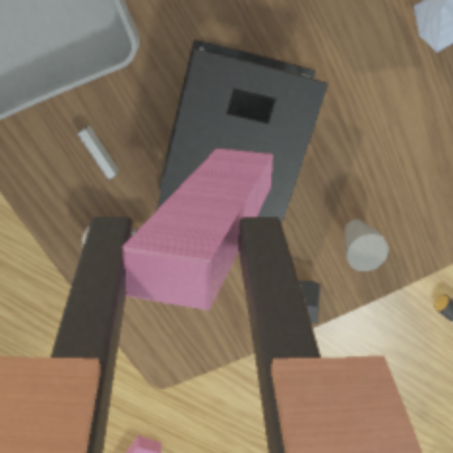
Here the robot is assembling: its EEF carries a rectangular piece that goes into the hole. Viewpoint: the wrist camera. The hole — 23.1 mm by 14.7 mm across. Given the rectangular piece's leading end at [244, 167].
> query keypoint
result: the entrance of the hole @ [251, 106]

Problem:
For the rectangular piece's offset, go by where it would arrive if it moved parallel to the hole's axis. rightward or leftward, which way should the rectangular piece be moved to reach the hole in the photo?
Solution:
rightward
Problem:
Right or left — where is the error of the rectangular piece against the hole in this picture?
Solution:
Left
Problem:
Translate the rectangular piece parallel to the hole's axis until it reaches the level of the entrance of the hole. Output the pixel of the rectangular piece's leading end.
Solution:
[230, 115]
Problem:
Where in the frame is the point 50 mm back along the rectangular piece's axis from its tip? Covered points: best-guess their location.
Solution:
[212, 212]
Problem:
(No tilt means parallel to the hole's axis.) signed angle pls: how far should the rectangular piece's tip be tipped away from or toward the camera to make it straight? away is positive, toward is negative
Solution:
-10°
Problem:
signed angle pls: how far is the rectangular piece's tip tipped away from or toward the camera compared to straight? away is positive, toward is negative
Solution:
+10°
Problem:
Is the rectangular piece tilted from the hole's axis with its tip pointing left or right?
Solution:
right
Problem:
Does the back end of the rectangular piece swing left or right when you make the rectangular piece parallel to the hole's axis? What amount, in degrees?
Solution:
right, 14 deg
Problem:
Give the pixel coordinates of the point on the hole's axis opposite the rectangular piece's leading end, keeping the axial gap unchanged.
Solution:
[270, 156]
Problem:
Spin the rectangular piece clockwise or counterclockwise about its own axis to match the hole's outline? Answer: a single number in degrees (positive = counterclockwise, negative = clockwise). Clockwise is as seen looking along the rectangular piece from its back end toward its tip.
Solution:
-13
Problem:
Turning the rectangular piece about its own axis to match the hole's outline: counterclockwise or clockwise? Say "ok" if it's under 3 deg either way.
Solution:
clockwise
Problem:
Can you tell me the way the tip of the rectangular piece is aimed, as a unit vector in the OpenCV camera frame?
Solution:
[0.29, -0.39, 0.87]
